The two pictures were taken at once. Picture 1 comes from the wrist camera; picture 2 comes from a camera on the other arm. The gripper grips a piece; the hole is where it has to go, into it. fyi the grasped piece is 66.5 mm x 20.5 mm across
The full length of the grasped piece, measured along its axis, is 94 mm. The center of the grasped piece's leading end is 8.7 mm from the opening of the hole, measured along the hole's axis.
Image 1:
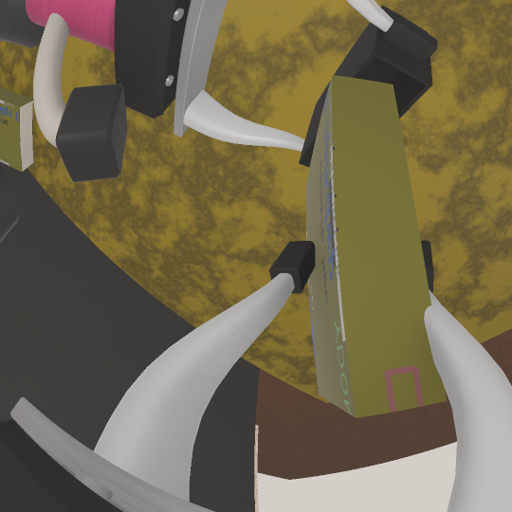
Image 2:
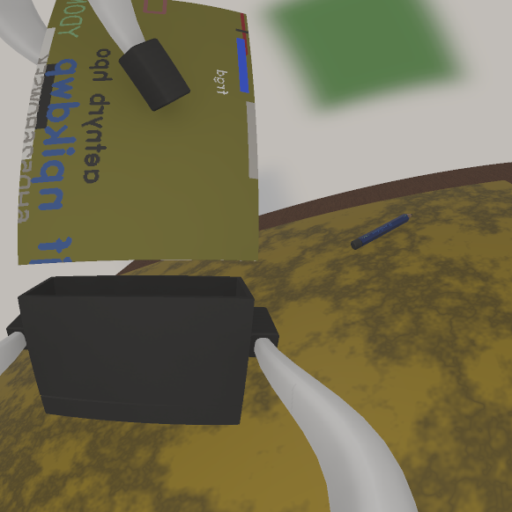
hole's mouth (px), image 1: (354, 127)
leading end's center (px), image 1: (340, 142)
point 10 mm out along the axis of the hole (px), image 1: (352, 144)
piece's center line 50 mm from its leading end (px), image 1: (348, 261)
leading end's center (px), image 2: (138, 259)
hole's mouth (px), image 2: (134, 284)
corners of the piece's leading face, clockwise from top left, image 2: (18, 265), (38, 263), (232, 260), (258, 261)
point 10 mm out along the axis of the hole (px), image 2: (133, 253)
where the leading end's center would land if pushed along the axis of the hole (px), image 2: (139, 288)
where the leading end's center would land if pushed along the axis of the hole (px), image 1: (343, 127)
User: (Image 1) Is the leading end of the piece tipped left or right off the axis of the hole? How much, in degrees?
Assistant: left, 10°
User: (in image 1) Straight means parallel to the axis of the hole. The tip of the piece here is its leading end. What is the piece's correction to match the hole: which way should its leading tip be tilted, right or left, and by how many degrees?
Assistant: Right, 10 degrees
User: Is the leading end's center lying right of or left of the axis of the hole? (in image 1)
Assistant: left
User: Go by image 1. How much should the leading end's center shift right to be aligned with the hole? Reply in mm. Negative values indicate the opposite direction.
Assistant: 4.7
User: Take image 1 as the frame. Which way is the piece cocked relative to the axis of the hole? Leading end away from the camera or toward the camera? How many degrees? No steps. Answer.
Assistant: toward, 3°
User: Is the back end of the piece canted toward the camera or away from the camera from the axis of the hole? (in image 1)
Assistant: away
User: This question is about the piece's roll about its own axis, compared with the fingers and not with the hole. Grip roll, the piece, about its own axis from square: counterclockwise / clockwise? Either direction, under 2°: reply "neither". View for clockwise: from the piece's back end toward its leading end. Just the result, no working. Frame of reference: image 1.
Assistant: clockwise
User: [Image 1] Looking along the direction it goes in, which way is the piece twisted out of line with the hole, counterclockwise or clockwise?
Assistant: It's twisted 14° counterclockwise out of line.
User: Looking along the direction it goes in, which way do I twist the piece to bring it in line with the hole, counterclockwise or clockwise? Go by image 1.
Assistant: Twist it 14° clockwise.
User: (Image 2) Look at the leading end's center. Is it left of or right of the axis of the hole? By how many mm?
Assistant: right, 1.7 mm
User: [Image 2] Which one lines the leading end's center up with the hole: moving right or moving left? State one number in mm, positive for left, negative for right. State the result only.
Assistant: 1.7
